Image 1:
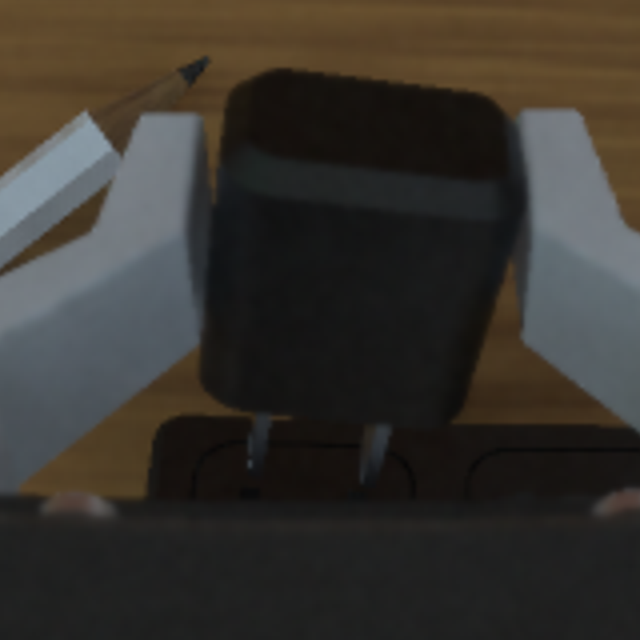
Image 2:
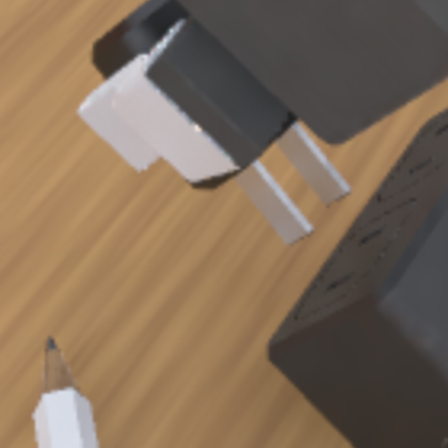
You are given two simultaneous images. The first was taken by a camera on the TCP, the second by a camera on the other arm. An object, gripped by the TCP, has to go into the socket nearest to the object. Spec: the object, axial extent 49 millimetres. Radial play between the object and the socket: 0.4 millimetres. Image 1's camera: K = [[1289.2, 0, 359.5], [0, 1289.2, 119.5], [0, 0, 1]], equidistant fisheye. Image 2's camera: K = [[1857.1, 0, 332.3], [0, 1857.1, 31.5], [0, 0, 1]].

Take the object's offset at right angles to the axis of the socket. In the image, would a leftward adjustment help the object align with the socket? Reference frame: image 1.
Yes

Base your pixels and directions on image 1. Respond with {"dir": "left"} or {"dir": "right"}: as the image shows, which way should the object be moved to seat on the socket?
{"dir": "left"}

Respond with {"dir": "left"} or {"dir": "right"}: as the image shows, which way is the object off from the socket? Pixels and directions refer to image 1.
{"dir": "right"}

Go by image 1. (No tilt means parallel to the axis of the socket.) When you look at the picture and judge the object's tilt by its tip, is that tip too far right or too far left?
The tip is too far left.
